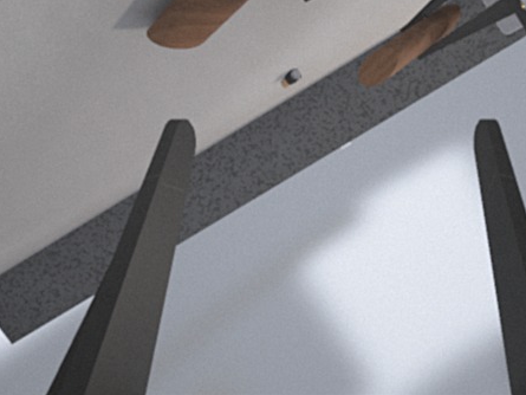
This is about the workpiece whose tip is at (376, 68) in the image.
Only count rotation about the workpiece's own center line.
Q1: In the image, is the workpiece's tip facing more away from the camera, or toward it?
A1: Toward
